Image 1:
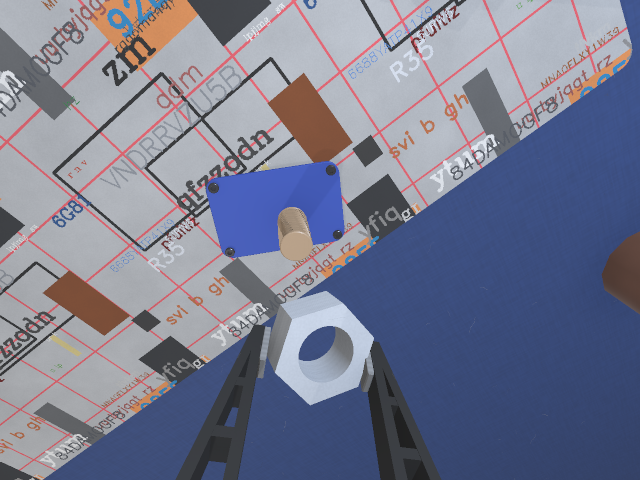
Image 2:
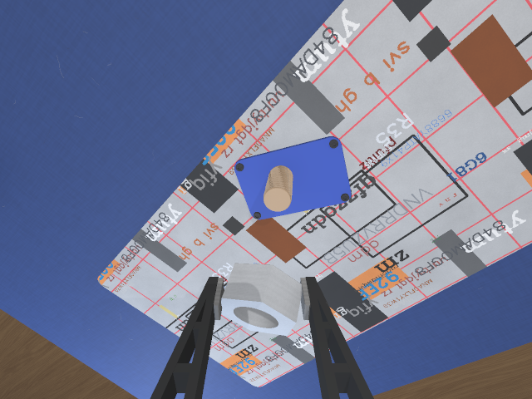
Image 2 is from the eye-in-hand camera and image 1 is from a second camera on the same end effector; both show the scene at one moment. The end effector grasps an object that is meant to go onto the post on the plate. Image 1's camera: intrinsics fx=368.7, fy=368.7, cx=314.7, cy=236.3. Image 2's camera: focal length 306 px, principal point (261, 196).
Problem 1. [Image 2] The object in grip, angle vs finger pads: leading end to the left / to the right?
Right
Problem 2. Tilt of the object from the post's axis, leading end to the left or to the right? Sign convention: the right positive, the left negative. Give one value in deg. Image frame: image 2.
7
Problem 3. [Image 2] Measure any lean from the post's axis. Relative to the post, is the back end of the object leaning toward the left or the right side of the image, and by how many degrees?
Toward the left side, 7 degrees
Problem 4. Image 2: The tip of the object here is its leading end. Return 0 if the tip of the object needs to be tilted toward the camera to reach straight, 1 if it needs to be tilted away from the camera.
1
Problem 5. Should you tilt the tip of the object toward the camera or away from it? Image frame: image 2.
away
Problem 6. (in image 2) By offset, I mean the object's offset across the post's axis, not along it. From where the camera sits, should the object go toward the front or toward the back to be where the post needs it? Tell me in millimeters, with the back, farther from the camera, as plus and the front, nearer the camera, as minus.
-1 mm
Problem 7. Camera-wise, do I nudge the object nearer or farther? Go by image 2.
nearer
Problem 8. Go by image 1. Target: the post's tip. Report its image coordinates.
(296, 246)
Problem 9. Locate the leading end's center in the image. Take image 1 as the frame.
(311, 335)
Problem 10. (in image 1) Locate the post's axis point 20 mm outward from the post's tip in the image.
(299, 264)
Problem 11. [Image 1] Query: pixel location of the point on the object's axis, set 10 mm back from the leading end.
(319, 346)
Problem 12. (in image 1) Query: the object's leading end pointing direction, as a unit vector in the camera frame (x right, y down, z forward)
[-0.32, -0.12, 0.94]
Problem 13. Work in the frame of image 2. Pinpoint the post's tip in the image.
(277, 200)
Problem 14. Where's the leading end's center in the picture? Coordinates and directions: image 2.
(265, 282)
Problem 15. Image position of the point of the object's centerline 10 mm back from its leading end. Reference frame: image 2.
(259, 302)
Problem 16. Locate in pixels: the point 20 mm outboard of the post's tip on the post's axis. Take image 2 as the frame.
(274, 215)
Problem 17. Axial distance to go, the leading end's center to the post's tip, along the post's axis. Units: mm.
79 mm
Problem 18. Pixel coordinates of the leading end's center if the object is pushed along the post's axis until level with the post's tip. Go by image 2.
(277, 201)
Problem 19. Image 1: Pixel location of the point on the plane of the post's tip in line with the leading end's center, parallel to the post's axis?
(296, 244)
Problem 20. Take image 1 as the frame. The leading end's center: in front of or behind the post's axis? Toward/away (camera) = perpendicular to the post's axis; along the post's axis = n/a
In front
